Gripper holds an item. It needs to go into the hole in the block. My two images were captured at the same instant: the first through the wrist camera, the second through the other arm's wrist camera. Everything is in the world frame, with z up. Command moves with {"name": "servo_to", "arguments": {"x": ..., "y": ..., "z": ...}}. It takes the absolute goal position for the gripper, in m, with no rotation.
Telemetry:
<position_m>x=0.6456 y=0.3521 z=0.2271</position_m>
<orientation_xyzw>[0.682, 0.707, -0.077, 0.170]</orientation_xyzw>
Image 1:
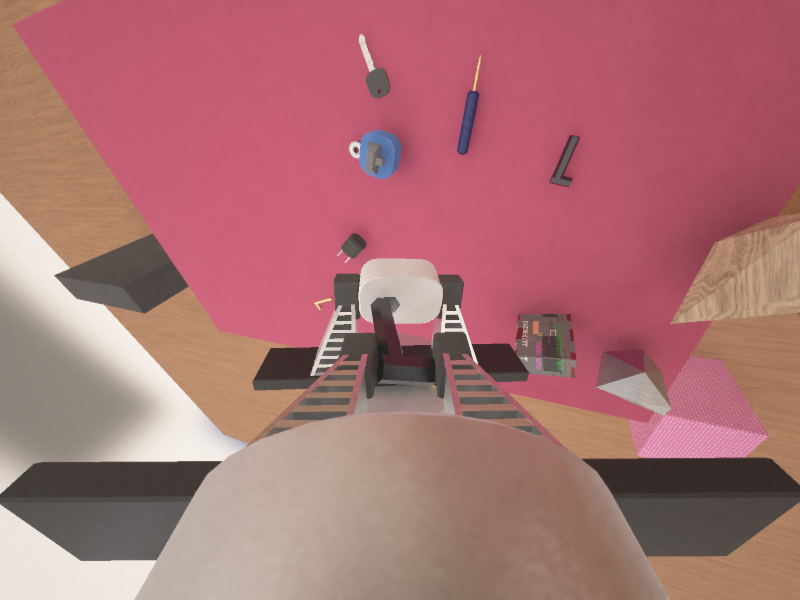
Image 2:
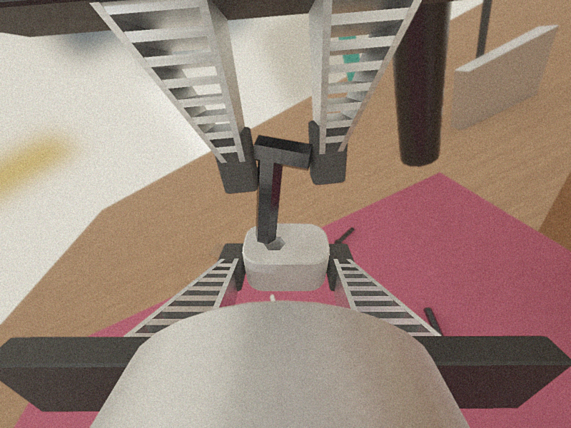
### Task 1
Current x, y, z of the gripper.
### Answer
x=0.6456 y=0.3521 z=0.2271
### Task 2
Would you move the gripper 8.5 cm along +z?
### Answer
{"name": "servo_to", "arguments": {"x": 0.6456, "y": 0.3521, "z": 0.3121}}
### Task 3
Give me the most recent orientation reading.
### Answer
[0.682, 0.707, -0.077, 0.170]
